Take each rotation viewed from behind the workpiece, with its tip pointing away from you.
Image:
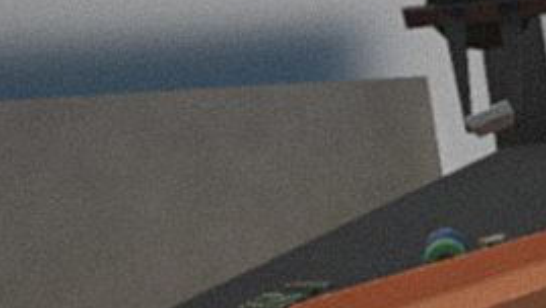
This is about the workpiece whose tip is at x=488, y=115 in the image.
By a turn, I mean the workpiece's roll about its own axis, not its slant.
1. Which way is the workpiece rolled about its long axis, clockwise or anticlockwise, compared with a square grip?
Clockwise
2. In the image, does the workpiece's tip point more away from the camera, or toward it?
Toward
